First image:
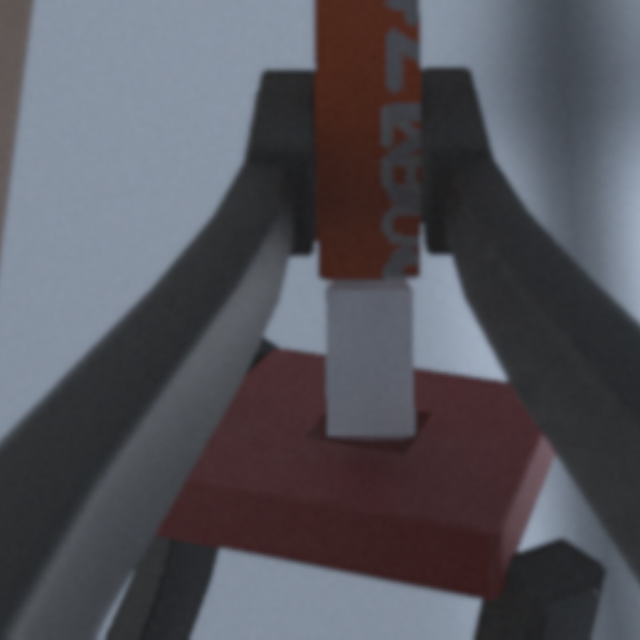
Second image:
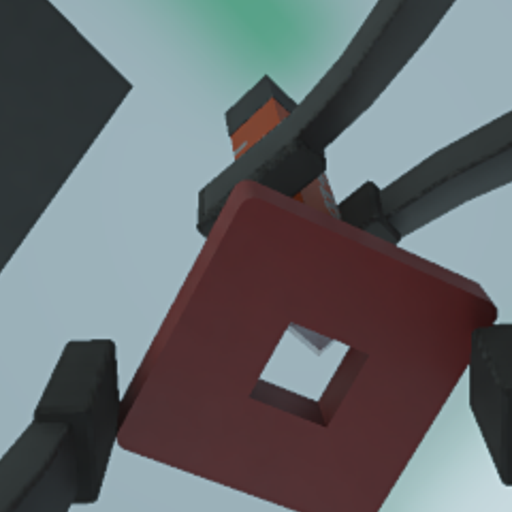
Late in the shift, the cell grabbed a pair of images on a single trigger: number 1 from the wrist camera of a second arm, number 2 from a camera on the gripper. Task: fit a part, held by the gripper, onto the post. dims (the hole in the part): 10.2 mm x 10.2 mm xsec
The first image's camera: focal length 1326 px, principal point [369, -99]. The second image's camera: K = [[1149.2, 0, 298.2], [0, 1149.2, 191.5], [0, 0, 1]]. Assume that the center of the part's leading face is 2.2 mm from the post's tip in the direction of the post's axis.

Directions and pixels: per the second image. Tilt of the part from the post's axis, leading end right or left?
left
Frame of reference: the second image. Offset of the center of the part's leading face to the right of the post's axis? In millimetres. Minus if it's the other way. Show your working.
Leading end at [300, 351], post at [321, 320]
Gap along the axis ≈ 2.2 mm
Pushed straight on, it lands at [298, 341]
Its miss has a component of 27.7 px left
Scale that way ≈ 8.48 px/mm
Offset = 27.7 / 8.48 = 3.3 mm
=> -3.3
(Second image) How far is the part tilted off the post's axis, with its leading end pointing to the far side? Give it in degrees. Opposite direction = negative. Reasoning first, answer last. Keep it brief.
Leading end at [300, 351]
10 mm back along its center line: [315, 394]
If it were straight, that would be at [312, 401]
The difference has a component of 6.1 px to the near side
At about 7.51 px/mm, that's 6.1 / 7.51 = 0.8 mm
Its back end leans asin(0.8 / 10) = 5° that way, so its leading end points to the far side
=> 5
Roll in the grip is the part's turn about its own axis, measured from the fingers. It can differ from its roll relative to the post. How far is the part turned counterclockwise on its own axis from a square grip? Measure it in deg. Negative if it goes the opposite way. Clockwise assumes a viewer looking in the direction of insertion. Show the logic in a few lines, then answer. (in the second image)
Across its leading end, its midline runs from [236, 463] to [368, 232]
Square in the fingers, that would run from [304, 471] to [296, 220]
So it's rolled about 30° clockwise
=> -30
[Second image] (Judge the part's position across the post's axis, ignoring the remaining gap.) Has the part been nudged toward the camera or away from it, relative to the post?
Away from it
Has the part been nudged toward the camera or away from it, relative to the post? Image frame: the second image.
Away from it
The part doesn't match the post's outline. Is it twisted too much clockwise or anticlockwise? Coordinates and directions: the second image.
anticlockwise
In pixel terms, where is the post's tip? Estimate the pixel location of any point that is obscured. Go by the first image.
[370, 423]
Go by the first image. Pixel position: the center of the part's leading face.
[370, 424]
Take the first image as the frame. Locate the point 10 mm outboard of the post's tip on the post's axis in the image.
[371, 521]
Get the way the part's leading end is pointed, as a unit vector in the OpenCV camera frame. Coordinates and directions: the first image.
[0.03, -1.00, -0.03]
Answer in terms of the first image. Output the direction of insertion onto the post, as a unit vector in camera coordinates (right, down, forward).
[-0.01, -0.99, -0.12]
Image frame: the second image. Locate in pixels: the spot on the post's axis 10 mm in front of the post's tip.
[334, 368]
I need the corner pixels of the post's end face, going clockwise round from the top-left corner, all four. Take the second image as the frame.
[285, 322], [323, 289], [357, 319], [320, 351]
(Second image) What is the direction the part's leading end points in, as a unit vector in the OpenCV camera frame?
[-0.16, -0.34, 0.93]
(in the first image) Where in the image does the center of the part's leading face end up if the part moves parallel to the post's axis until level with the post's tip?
[369, 404]
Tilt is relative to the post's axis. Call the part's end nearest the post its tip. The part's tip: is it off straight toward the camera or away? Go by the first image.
Away, by 5°.
